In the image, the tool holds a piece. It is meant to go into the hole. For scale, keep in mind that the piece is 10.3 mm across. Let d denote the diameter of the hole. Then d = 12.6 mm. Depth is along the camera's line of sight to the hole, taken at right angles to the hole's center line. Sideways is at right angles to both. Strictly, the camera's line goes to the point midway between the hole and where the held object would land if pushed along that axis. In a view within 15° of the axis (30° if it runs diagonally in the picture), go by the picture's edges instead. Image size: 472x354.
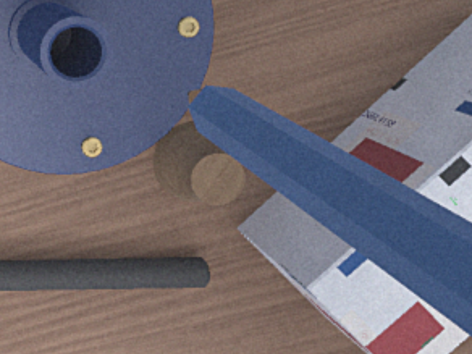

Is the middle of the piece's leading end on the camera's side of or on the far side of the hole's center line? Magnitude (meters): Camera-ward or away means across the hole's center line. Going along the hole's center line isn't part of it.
Far side, 0.014 m
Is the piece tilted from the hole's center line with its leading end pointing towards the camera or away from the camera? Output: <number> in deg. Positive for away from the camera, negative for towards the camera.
-2
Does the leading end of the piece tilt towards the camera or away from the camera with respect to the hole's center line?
Towards
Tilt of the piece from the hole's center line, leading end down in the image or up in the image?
Up
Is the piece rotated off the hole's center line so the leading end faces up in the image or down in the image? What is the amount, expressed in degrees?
Up, 2°
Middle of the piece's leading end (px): [190, 93]
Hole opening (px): [76, 52]
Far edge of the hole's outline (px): [98, 65]
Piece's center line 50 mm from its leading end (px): [311, 172]
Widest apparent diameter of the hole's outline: 52 px
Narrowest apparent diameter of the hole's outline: 50 px
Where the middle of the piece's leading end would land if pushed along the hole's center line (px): [136, 63]
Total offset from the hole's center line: 0.015 m
